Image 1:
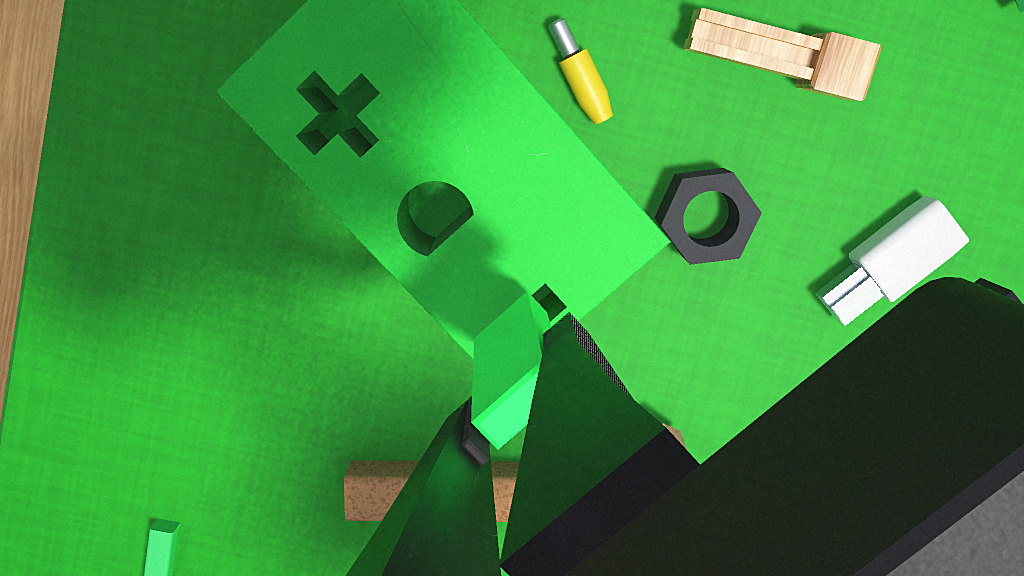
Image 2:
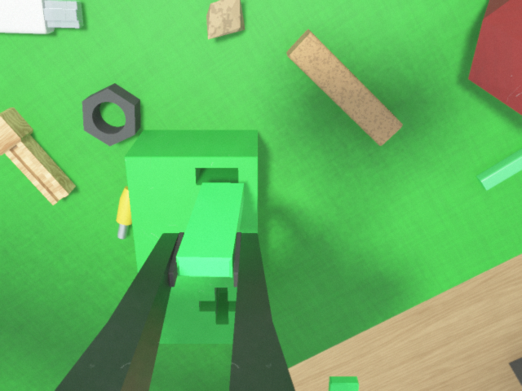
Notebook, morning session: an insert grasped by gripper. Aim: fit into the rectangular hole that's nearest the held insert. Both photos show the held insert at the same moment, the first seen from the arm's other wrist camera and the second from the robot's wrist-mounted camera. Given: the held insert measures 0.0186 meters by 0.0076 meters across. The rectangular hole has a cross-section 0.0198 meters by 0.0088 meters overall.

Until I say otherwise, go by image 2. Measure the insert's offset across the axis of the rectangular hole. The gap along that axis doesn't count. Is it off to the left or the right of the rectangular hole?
right
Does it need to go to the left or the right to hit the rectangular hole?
left
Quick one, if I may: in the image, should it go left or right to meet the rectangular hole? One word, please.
left
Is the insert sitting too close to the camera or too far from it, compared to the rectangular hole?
Too far
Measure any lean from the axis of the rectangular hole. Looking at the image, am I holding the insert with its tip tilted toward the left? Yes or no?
No
